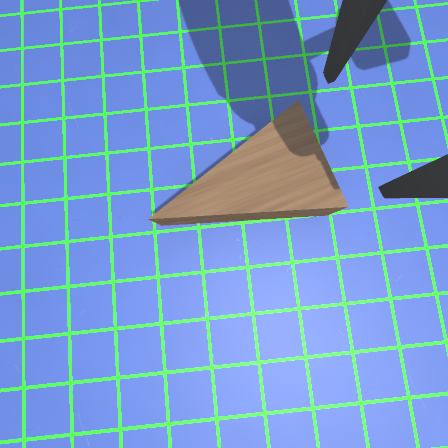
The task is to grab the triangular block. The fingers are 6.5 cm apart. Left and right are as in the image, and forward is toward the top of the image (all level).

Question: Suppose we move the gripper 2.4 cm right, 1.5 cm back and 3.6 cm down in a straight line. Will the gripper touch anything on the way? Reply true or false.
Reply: false
